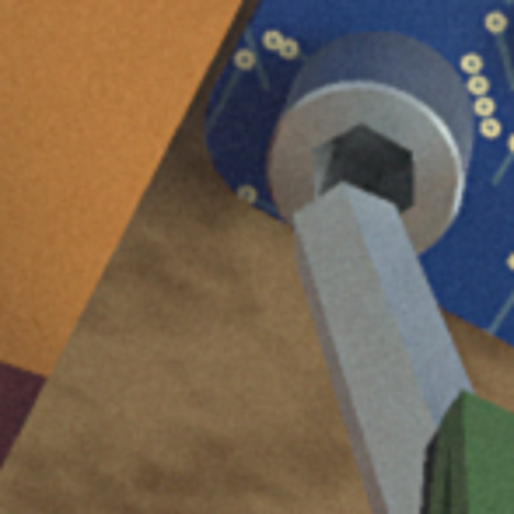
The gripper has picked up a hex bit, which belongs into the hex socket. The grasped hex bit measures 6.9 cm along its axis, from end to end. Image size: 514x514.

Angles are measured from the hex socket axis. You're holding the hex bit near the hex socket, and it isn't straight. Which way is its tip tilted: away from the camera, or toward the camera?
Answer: away
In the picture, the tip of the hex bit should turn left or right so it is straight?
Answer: right
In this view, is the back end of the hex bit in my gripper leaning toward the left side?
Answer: No
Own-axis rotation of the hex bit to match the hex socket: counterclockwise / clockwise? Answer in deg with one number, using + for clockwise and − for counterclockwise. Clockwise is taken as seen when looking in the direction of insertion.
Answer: 0.0
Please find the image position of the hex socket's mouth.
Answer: (363, 178)
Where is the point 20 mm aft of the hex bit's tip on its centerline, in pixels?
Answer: (387, 351)
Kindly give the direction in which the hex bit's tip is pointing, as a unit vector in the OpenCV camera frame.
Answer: [-0.22, -0.53, 0.82]
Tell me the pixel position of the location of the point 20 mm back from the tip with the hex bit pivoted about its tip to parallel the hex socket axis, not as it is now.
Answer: (305, 357)
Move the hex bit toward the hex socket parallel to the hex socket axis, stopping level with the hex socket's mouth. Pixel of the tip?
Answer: (359, 185)
